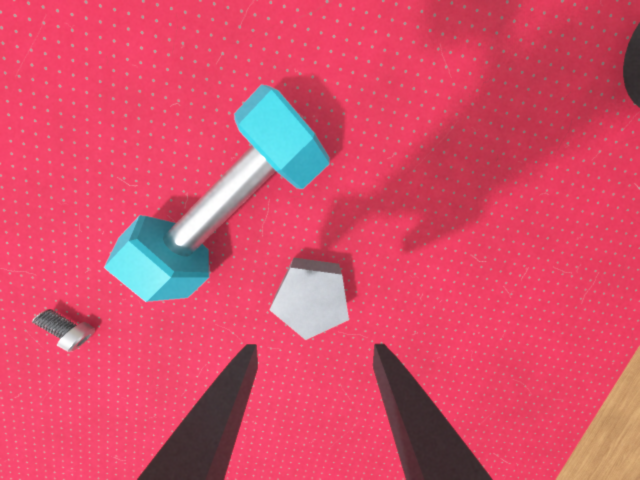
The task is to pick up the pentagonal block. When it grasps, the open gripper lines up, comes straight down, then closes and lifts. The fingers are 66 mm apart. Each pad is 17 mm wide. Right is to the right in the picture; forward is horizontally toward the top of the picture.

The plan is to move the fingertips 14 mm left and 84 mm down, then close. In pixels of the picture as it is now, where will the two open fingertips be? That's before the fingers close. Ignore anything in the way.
(264, 290) and (337, 290)

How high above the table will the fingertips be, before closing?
16 mm

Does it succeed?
No.

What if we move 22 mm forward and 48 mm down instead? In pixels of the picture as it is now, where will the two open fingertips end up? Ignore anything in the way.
(271, 283) and (359, 283)

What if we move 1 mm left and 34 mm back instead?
(259, 403) and (368, 403)

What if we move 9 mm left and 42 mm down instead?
(259, 314) and (348, 314)

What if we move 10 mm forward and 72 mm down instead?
(276, 285) and (354, 285)

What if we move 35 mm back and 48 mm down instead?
(274, 350) and (357, 350)

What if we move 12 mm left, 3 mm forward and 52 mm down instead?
(257, 304) and (342, 304)

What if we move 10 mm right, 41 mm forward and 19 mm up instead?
(264, 307) and (409, 307)

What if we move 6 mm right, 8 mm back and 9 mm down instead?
(271, 355) and (378, 355)
